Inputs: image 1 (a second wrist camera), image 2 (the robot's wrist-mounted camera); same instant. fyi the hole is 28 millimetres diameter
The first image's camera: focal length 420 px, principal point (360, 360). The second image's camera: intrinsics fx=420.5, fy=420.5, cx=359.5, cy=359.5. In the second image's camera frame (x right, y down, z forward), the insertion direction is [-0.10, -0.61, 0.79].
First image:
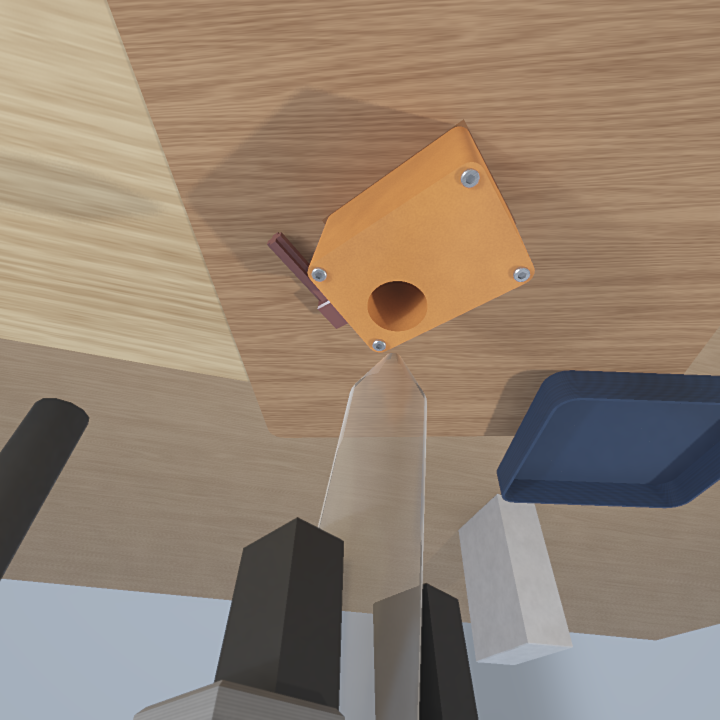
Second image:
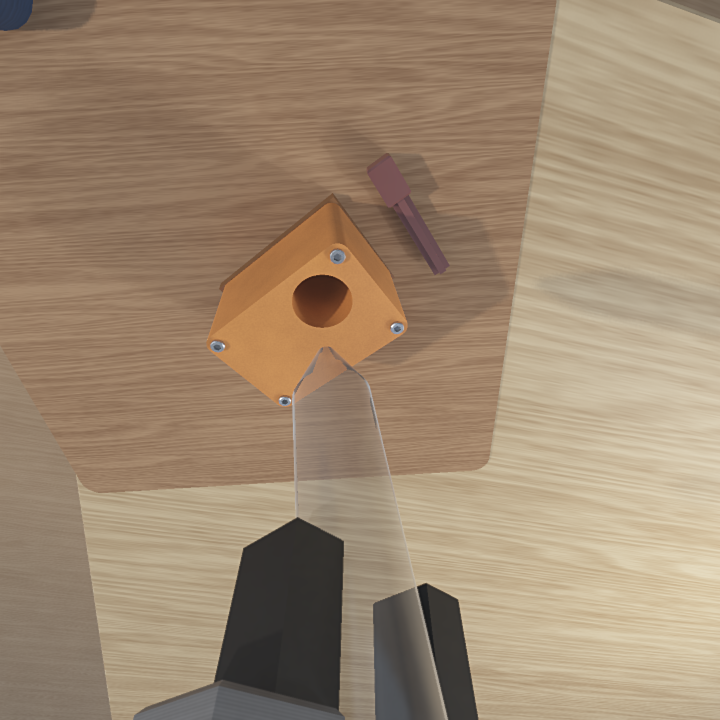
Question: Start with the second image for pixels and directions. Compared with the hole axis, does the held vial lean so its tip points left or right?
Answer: left
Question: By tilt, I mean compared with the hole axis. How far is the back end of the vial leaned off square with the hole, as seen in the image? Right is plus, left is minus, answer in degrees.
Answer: 3°
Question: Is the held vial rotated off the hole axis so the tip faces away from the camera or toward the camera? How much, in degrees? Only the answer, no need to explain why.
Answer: toward, 3 degrees
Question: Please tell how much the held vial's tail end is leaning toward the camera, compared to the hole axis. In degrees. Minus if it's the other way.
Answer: -3
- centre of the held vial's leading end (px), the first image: (393, 359)
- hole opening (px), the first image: (397, 307)
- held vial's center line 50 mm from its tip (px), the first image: (379, 460)
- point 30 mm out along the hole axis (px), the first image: (394, 347)
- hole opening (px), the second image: (322, 302)
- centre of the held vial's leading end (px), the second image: (326, 353)
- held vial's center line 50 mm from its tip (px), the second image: (339, 457)
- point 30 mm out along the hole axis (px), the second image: (324, 339)
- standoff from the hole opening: 38.5 mm
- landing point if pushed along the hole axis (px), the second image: (323, 303)
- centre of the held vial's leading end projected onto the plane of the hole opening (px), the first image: (396, 305)
